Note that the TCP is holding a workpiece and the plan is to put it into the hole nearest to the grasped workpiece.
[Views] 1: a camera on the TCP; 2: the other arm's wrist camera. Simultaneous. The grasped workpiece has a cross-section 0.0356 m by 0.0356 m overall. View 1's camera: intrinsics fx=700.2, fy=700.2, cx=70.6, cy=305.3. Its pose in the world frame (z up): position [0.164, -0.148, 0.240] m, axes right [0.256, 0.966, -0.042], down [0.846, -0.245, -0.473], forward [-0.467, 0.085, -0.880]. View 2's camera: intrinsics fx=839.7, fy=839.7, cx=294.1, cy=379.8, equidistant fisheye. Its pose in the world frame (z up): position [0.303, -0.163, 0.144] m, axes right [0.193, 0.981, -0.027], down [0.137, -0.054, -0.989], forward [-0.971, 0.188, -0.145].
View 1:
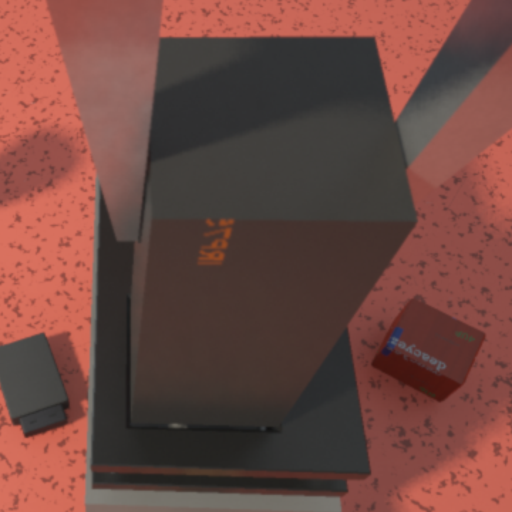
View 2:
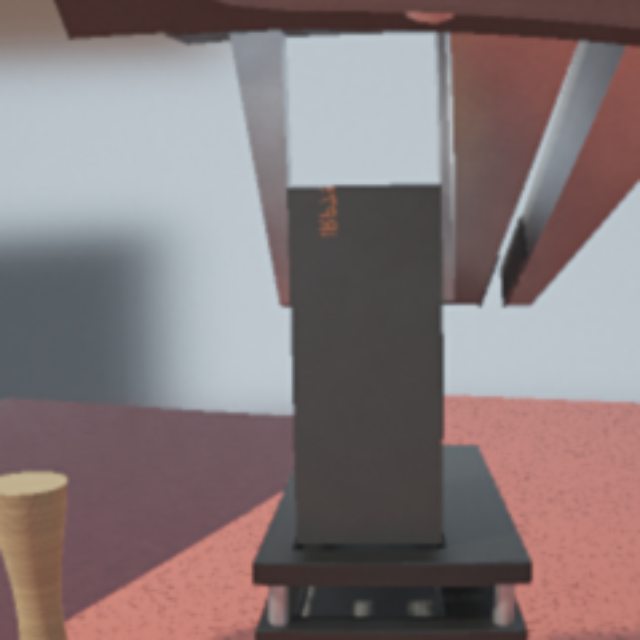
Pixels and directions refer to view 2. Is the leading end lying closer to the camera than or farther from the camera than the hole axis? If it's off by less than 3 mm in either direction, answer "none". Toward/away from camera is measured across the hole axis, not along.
none
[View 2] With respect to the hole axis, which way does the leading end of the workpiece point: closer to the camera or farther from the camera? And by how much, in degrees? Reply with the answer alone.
0.1° closer
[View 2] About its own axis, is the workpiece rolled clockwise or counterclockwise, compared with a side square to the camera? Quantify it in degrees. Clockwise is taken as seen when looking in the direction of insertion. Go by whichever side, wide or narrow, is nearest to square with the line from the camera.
1.2° clockwise
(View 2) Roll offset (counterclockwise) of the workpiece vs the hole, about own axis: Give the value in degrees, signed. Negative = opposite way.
0.0
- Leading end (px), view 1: [201, 357]
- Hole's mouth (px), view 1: [200, 359]
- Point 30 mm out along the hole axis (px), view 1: [216, 304]
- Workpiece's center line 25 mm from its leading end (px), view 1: [214, 312]
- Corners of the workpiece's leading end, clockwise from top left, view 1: [131, 295], [265, 297], [278, 426], [130, 422]
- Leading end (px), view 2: [370, 521]
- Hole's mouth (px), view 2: [370, 525]
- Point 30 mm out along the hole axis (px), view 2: [369, 414]
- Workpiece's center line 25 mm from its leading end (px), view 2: [370, 428]
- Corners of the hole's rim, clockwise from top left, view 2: [309, 505], [434, 505], [442, 548], [295, 548]
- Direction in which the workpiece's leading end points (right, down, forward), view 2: [0.03, 0.99, 0.14]
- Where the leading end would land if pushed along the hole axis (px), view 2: [370, 525]
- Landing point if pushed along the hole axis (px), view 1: [200, 359]
